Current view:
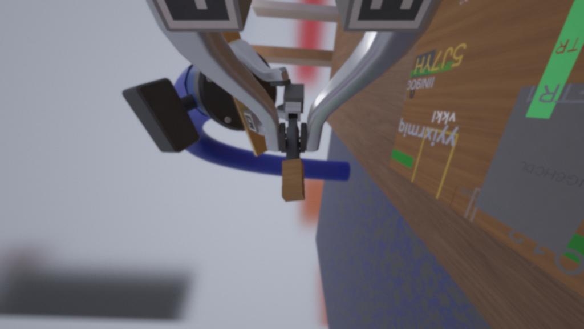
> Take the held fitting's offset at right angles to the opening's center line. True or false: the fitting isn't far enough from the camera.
False

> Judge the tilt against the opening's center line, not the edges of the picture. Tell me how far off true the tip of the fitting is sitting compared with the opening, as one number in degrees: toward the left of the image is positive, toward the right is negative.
3°

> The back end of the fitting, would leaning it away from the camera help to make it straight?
No

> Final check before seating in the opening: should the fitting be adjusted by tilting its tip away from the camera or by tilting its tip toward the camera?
It should be adjusted by tilting its tip 7° away from the camera.
